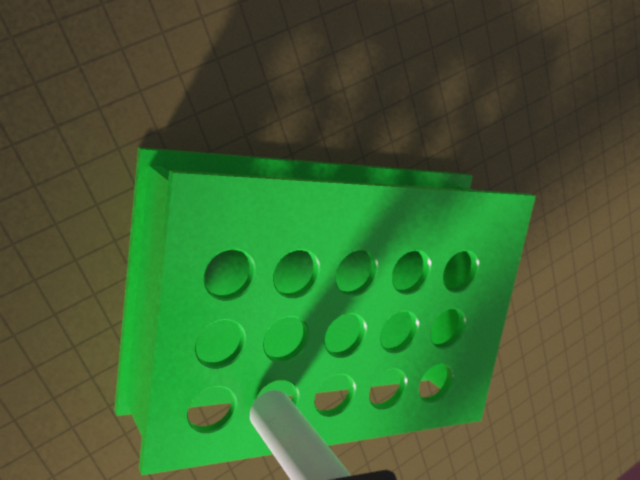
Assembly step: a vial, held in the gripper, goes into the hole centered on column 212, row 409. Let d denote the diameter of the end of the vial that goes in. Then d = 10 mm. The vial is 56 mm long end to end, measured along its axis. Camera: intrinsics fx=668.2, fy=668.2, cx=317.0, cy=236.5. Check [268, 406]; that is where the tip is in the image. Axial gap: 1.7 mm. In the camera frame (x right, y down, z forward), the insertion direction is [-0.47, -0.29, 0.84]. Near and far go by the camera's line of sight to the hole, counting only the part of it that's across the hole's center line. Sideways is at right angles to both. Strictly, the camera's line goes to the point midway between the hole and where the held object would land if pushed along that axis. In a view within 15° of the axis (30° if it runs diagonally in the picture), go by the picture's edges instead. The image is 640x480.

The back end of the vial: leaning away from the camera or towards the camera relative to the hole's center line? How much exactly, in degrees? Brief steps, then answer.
If it were straight, the vial would be seen about 40° from end-on
It's seen about 46° from end-on
Its back end leans 46 - 40 = 6° away from the camera, so its tip points towards the camera
Answer: 6° away
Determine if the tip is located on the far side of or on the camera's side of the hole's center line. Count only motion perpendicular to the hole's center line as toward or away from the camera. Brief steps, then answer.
Tip at [268, 406], hole at [212, 409]
Gap along the axis ≈ 1.7 mm
Pushed straight in, it lands at [265, 403]
Its miss has a component of 27.3 px away from the camera
Scale that way ≈ 3.52 px/mm
Offset = 27.3 / 3.52 = 7.8 mm
Answer: far side
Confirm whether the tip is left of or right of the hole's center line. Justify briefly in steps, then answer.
Tip at [268, 406], hole at [212, 409]
Gap along the axis ≈ 1.7 mm
Pushed straight in, it lands at [265, 403]
Its miss has a component of 46.4 px right
Scale that way ≈ 4.57 px/mm
Offset = 46.4 / 4.57 = 10.2 mm
Answer: right
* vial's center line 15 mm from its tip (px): [299, 448]
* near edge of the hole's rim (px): [200, 393]
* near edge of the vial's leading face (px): [260, 395]
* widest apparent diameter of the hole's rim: 51 px
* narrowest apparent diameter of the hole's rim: 40 px
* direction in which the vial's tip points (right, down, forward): [-0.49, -0.39, 0.78]
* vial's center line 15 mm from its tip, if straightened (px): [297, 442]
